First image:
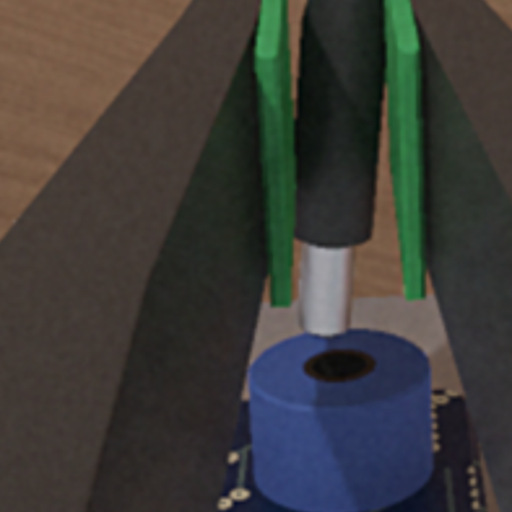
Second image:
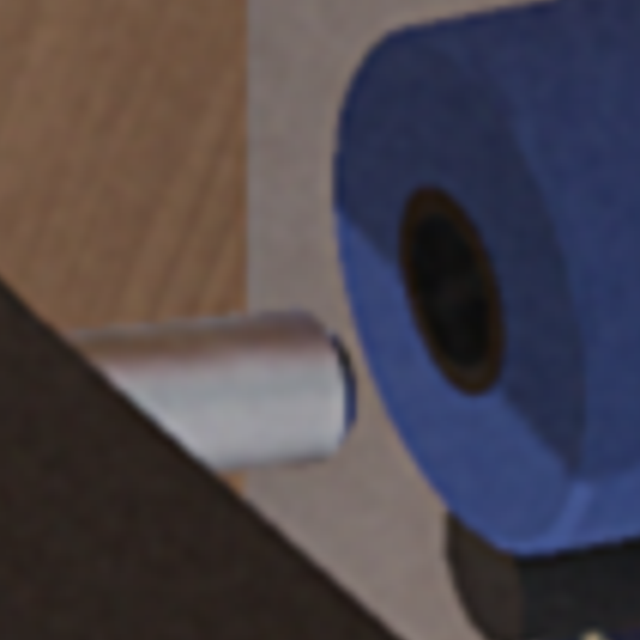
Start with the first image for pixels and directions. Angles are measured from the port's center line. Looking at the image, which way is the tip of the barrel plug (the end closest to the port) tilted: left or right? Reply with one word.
left

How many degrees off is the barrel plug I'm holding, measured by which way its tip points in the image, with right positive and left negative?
-6°

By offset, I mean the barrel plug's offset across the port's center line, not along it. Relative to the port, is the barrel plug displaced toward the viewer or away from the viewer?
Toward the viewer

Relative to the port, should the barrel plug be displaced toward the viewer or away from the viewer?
Away from the viewer

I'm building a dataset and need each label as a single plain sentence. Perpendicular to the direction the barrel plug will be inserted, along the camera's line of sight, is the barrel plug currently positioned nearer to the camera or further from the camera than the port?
It is positioned nearer to the camera.

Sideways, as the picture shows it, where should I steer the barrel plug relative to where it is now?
Further right
